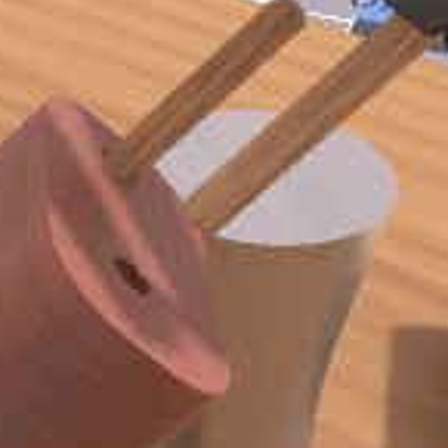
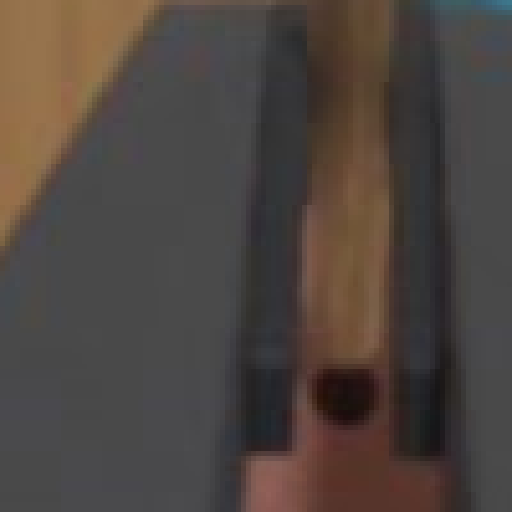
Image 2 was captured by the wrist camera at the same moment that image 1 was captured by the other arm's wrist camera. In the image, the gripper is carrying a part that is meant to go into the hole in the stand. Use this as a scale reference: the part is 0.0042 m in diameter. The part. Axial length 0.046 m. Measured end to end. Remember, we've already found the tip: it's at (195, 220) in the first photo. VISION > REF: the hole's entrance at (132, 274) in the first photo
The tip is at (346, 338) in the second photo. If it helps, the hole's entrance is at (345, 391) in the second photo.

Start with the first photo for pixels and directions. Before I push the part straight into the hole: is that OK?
Yes. It's lined up and straight, so slide it straight in.
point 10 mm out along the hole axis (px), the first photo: (210, 205)
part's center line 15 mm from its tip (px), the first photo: (317, 113)
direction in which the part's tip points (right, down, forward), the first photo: [-0.69, 0.65, 0.30]
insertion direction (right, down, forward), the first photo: [-0.69, 0.66, 0.30]
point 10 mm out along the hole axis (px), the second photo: (346, 326)
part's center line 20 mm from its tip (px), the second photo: (349, 186)
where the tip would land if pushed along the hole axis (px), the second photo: (345, 389)
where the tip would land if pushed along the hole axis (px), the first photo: (133, 275)
